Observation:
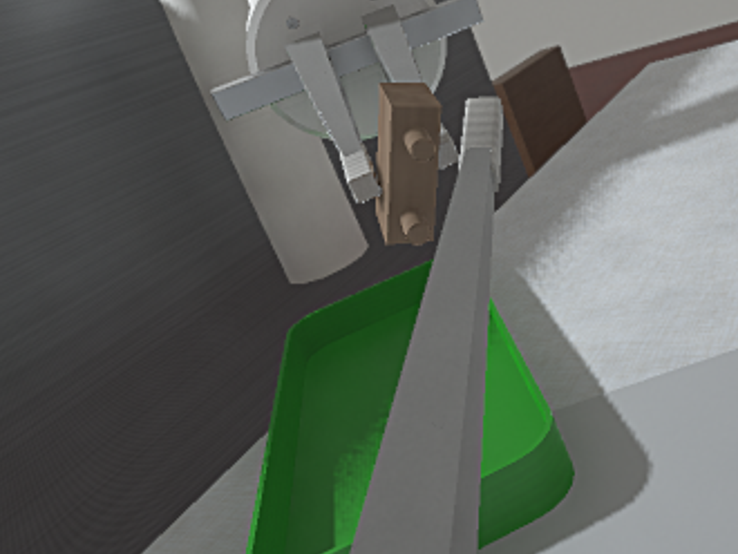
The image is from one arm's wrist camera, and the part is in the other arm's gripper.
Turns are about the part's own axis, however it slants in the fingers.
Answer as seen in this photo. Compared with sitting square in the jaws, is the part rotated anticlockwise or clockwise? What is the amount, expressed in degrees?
23 deg clockwise

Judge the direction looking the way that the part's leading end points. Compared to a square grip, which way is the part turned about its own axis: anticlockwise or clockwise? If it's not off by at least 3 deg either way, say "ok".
Anticlockwise
